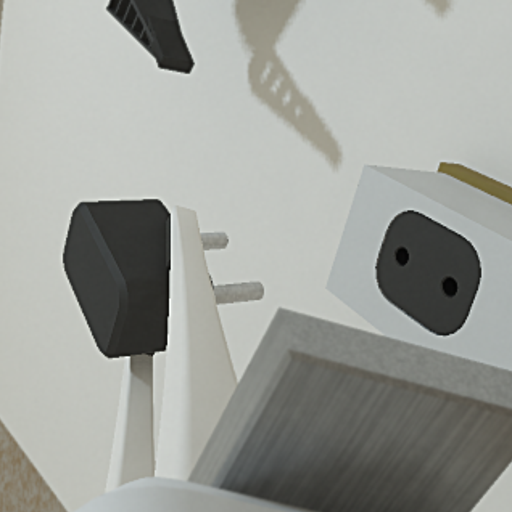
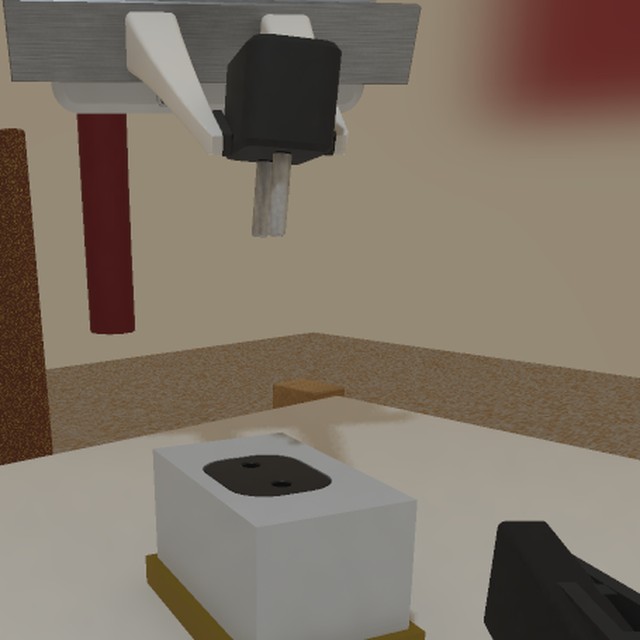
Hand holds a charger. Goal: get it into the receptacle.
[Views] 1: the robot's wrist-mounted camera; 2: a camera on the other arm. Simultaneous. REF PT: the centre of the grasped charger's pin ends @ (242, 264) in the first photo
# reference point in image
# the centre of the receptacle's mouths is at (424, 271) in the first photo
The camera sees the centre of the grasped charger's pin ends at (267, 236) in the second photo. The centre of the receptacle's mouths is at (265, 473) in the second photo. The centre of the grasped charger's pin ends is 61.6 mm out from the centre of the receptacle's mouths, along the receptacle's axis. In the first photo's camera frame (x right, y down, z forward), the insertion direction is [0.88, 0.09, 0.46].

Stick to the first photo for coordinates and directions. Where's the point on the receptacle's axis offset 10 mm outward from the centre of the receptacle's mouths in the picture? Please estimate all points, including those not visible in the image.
(398, 270)

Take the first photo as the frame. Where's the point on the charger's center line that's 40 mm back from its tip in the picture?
(90, 277)

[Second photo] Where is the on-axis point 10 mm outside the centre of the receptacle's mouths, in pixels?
(265, 438)

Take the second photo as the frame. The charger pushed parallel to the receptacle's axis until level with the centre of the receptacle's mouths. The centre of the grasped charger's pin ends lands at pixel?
(266, 474)

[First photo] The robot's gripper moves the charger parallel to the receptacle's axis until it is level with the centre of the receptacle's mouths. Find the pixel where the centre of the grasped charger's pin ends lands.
(421, 269)

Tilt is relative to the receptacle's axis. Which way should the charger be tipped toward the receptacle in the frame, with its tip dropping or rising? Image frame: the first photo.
dropping

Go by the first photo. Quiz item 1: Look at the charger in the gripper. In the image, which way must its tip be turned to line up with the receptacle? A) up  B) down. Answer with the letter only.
B

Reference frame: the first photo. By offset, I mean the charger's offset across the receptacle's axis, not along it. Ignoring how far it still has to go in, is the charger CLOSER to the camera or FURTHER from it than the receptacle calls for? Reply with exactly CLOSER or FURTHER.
FURTHER

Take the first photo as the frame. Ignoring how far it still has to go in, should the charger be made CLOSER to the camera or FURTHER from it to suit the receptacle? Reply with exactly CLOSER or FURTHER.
CLOSER

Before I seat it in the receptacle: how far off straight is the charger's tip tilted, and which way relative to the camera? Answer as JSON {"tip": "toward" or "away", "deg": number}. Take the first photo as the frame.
{"tip": "toward", "deg": 2}

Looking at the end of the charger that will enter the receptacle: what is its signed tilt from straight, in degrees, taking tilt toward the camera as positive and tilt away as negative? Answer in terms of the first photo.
2°

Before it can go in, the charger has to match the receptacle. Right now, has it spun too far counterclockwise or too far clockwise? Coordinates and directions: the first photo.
clockwise

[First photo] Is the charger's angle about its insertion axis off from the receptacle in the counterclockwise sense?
No.

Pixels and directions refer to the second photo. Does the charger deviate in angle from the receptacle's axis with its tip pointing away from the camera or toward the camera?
toward

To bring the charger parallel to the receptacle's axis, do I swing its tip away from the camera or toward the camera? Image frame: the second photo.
away
